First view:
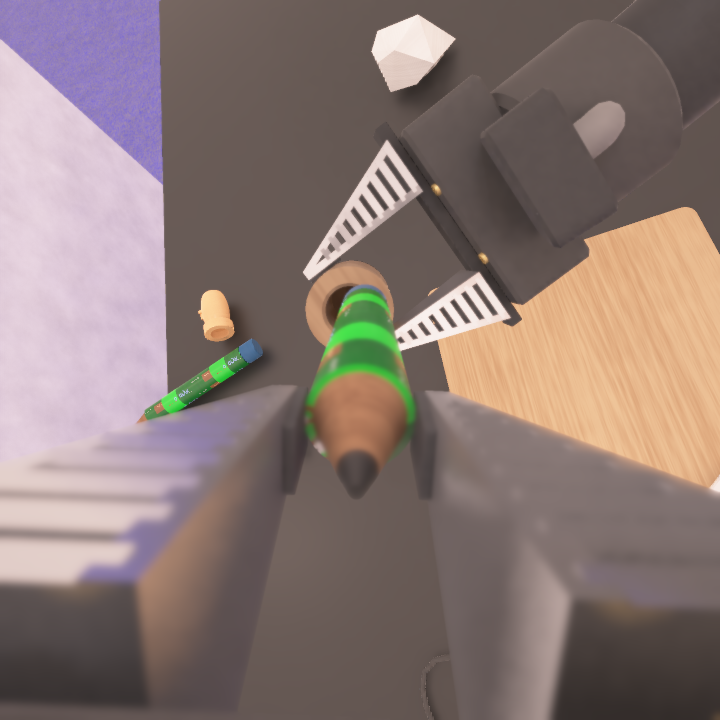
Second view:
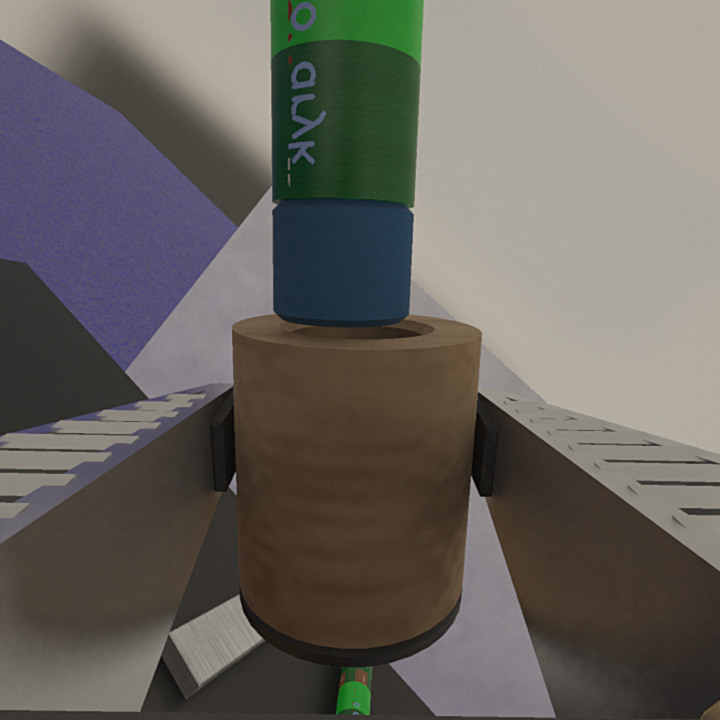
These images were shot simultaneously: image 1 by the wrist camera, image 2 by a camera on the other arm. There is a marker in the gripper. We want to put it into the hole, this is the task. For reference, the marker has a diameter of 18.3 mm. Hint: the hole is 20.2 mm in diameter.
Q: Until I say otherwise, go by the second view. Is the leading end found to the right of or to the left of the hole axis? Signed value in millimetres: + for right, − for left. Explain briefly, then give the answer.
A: Leading end at (341, 318), hole at (357, 325)
Gap along the axis ≈ 1.9 mm
Pushed straight in, it lands at (341, 332)
Its miss has a component of 15.8 px left
Scale that way ≈ 7.02 px/mm
Offset = 15.8 / 7.02 = 2.3 mm
Answer: -2.3

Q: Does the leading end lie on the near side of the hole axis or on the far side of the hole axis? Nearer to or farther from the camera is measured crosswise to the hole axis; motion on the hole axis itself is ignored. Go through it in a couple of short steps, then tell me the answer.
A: Leading end at (341, 318), hole at (357, 325)
Gap along the axis ≈ 1.9 mm
Pushed straight in, it lands at (341, 332)
Its miss has a component of 6.8 px to the near side
Scale that way ≈ 1.08 px/mm
Offset = 6.8 / 1.08 = 6.3 mm
Answer: Near side

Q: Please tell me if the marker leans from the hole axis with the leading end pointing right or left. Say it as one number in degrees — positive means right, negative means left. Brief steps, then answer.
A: Leading end at (341, 318)
30 mm back along its center line: (346, 76)
If it were straight, that would be at (345, 75)
The difference has a component of 0.1 px right
At about 8.14 px/mm, that's 0.1 / 8.14 = 0.0 mm
Its rear end leans asin(0.0 / 30) = 0° that way
Answer: 0

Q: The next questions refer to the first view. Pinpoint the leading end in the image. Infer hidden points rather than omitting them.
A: (365, 306)

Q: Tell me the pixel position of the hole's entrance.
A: (349, 311)

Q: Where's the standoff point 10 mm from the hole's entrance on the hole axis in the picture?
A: (348, 314)

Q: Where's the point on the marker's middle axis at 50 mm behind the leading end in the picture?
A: (363, 330)

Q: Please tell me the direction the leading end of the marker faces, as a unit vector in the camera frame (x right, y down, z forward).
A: [0.01, -0.25, 0.97]

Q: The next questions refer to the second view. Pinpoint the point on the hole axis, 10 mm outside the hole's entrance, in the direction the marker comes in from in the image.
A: (359, 257)

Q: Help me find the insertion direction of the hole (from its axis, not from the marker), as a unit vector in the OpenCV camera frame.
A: [-0.03, 0.98, 0.21]

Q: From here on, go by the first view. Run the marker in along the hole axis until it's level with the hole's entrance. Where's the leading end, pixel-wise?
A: (365, 306)

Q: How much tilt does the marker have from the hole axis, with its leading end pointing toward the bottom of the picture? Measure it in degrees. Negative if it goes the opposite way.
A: 0

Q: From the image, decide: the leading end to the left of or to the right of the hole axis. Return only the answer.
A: Right

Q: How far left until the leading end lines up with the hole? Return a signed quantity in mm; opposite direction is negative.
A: 6.3
